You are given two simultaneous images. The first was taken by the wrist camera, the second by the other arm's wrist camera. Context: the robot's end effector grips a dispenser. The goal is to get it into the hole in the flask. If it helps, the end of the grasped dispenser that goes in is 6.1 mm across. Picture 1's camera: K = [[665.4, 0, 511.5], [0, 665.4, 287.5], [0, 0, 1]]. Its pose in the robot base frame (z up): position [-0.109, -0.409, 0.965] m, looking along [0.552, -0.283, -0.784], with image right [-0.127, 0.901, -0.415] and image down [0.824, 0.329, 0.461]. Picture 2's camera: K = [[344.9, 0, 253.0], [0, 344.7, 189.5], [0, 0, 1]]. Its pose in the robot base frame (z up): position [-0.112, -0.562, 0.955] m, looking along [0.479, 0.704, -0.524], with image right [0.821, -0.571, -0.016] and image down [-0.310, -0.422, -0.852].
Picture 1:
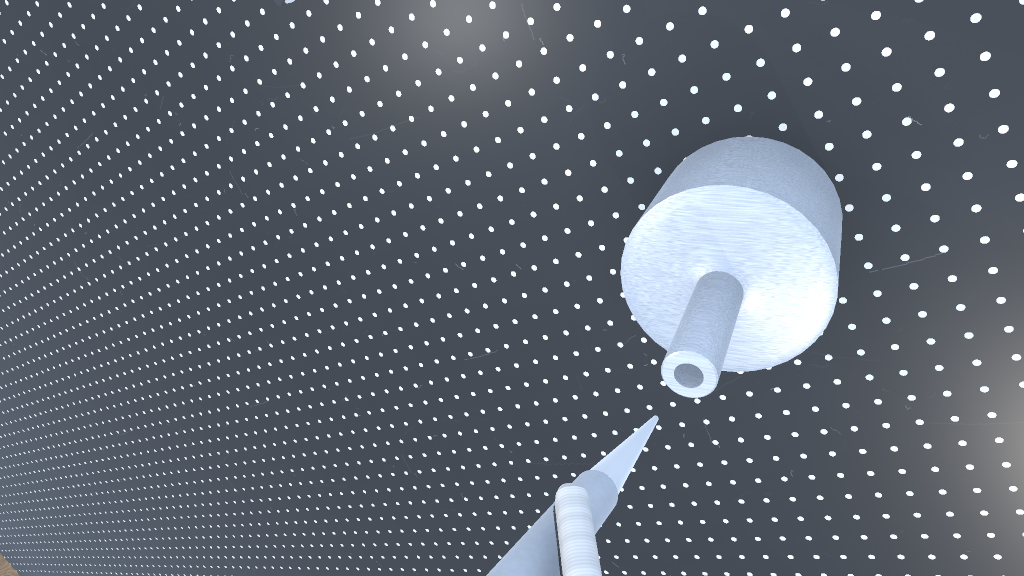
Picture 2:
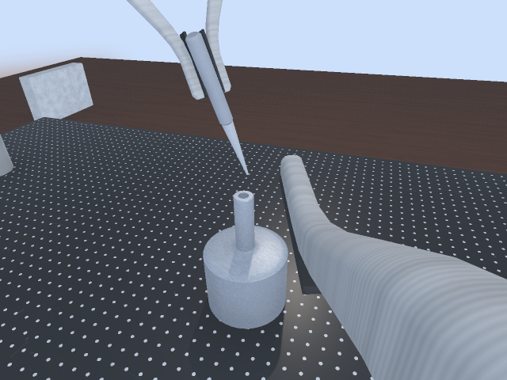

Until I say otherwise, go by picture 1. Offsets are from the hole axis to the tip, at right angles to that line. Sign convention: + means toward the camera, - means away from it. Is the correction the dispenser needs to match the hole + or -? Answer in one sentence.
The correction is +.

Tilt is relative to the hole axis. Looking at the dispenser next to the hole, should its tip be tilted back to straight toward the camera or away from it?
Its tip should be tilted back toward the camera.

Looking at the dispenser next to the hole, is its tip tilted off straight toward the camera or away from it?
Its tip is tilted off away from the camera.
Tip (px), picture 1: (655, 418)
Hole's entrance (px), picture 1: (688, 375)
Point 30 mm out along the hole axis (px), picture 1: (656, 464)
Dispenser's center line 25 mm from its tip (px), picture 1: (623, 458)
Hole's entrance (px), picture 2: (243, 195)
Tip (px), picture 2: (247, 174)
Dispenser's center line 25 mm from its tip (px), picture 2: (235, 142)
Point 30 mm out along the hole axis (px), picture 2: (241, 151)
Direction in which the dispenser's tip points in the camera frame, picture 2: [0.25, 0.64, 0.72]
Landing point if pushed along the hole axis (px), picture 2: (248, 197)
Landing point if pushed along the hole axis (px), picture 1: (673, 374)

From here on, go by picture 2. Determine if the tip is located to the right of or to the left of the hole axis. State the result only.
Right

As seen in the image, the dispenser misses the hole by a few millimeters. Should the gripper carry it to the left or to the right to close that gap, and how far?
To the left, 2.9 mm
